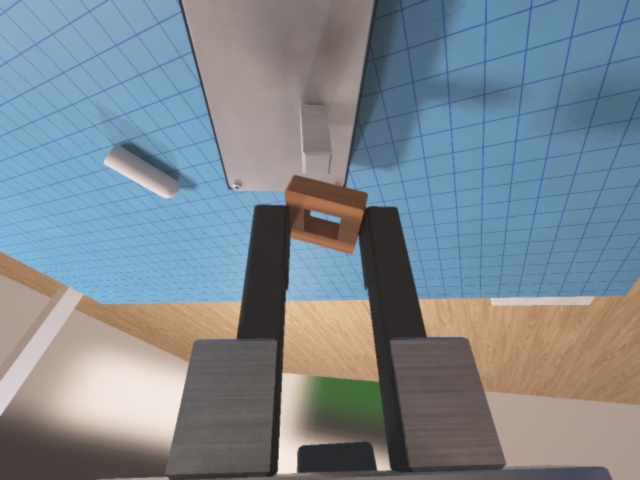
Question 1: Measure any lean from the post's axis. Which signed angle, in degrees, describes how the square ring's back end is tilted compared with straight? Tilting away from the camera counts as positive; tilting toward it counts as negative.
-2.1°

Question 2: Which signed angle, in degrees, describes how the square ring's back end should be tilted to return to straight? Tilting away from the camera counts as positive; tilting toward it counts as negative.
+2.1°

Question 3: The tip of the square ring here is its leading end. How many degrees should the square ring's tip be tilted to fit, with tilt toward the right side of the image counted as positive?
-20.7°

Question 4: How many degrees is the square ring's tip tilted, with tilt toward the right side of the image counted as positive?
20.7°

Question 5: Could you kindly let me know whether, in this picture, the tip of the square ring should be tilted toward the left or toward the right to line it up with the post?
The tip should be tilted toward the left.

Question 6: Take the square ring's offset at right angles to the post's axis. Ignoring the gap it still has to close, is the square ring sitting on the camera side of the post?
No

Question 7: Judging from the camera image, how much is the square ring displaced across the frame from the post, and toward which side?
2.6 mm toward the right

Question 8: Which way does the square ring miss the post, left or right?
right

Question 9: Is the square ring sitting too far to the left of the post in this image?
No
